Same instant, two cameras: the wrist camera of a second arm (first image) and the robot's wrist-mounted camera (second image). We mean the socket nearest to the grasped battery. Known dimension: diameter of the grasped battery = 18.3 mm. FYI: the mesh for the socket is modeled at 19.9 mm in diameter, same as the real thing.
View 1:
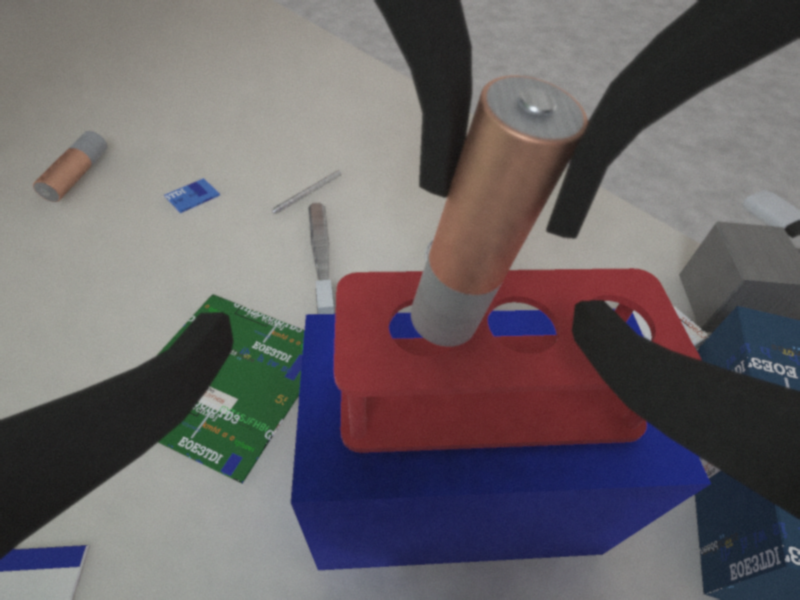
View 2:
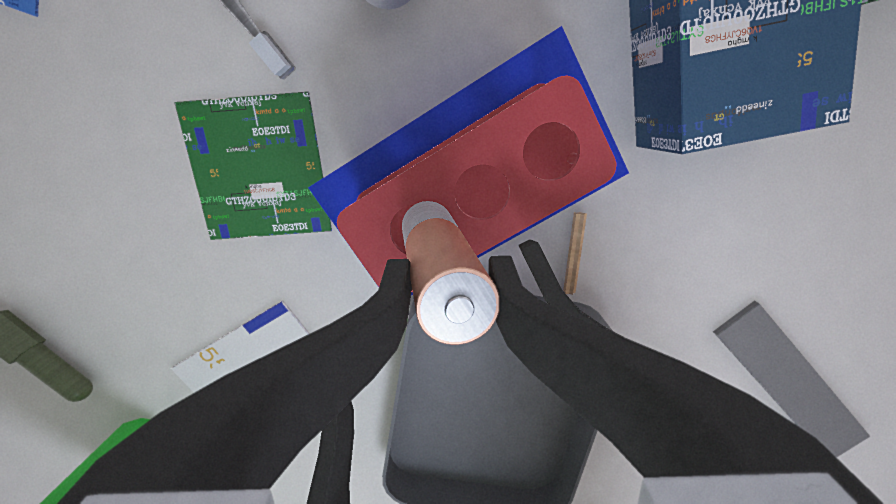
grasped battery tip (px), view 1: (443, 317)
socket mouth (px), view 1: (424, 325)
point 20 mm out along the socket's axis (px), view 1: (431, 276)
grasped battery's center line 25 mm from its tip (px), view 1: (468, 259)
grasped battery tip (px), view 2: (427, 225)
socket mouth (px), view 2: (416, 231)
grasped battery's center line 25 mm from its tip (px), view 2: (435, 248)
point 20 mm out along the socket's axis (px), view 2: (412, 247)
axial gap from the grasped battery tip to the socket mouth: 3.1 mm
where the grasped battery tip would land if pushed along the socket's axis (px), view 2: (427, 223)
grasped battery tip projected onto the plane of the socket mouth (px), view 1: (442, 324)
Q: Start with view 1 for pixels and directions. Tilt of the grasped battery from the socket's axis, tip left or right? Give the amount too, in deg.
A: left, 7.4°
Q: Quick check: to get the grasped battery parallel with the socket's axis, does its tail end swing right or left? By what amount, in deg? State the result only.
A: left, 7.4°
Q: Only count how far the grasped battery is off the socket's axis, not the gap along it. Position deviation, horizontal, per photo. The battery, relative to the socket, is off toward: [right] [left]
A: Right
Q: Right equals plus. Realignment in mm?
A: -4.7 mm
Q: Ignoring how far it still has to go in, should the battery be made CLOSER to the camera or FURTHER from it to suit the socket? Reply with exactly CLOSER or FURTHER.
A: CLOSER
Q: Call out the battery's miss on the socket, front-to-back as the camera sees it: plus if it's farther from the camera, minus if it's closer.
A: +1.4 mm
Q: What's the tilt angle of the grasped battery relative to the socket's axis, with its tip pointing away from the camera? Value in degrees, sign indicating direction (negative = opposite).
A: 3.7
